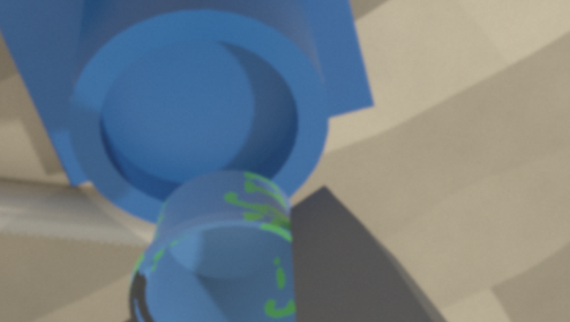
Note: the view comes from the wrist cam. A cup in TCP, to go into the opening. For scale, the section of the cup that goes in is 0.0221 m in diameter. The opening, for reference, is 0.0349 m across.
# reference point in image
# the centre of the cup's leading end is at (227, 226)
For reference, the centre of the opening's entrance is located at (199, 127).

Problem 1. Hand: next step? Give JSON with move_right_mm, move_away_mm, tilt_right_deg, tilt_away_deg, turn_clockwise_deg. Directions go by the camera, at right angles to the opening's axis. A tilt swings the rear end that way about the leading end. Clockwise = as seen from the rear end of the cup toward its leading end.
{"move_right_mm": -3.6, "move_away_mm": -3.7, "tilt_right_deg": 0, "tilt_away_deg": 0, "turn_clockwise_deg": 0}
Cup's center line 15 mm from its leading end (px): (231, 288)
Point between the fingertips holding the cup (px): (224, 273)
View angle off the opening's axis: 33°
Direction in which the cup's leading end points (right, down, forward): [-0.03, -0.59, 0.81]
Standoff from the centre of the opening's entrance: 24 mm
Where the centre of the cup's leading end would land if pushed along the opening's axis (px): (221, 143)
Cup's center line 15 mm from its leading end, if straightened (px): (231, 288)
